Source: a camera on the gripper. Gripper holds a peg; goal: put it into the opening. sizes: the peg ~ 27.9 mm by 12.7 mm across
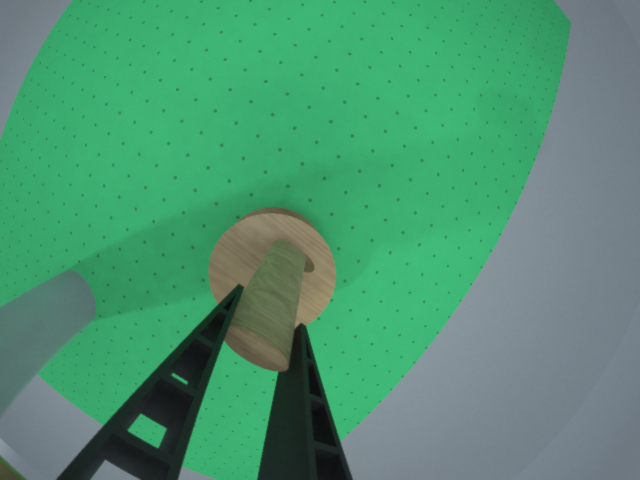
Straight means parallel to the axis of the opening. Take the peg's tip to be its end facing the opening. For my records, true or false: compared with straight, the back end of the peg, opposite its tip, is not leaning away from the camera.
False
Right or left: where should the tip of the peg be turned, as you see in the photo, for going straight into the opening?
left
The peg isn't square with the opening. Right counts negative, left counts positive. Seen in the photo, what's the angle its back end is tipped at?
8.4°
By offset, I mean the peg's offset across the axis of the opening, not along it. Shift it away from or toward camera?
Away
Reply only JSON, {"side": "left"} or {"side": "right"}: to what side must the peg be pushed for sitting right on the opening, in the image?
{"side": "right"}
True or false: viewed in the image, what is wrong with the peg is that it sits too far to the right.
False
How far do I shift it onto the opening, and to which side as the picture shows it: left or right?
6.1 mm to the right
